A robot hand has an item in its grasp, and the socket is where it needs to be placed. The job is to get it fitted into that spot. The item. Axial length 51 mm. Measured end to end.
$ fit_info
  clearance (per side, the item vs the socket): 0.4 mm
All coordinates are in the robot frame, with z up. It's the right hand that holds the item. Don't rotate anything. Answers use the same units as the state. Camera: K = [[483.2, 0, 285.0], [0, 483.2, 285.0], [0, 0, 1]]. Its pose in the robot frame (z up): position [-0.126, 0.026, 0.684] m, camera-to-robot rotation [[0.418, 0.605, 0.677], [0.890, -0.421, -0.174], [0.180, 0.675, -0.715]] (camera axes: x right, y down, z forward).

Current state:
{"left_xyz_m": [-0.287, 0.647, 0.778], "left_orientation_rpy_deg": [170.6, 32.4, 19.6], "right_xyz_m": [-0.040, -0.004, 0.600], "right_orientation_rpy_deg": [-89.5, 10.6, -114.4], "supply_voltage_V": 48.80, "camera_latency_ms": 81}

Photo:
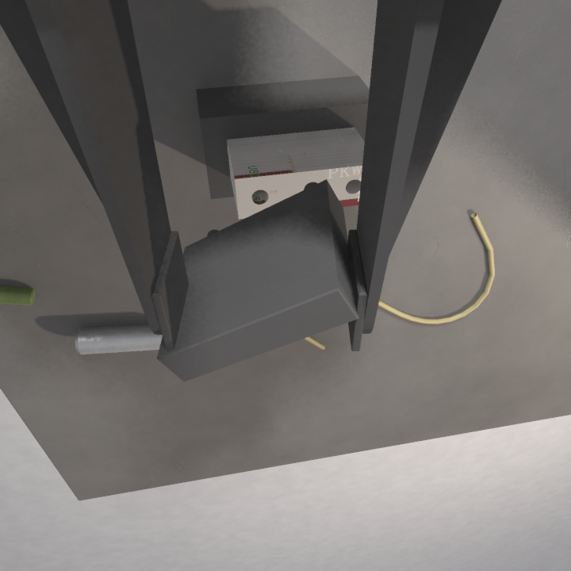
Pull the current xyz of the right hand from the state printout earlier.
[-0.040, -0.004, 0.600]
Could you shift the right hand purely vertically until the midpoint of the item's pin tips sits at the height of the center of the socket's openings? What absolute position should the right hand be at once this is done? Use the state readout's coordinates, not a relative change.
[-0.040, -0.004, 0.575]
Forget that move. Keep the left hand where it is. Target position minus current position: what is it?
[0.000, 0.000, 0.000]
